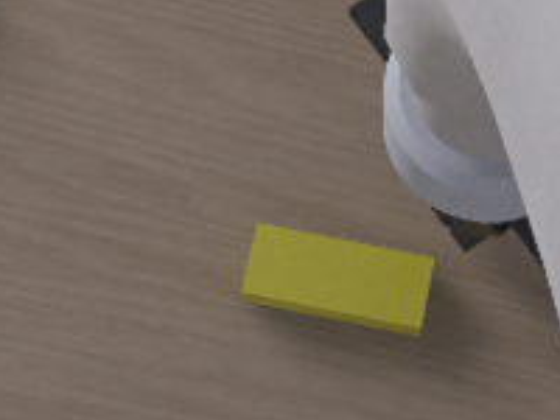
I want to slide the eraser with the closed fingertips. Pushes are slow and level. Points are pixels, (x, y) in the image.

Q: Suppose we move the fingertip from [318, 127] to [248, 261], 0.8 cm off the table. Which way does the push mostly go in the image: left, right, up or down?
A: down

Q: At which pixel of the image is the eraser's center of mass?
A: [338, 279]

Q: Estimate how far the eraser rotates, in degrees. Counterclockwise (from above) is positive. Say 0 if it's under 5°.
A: 33
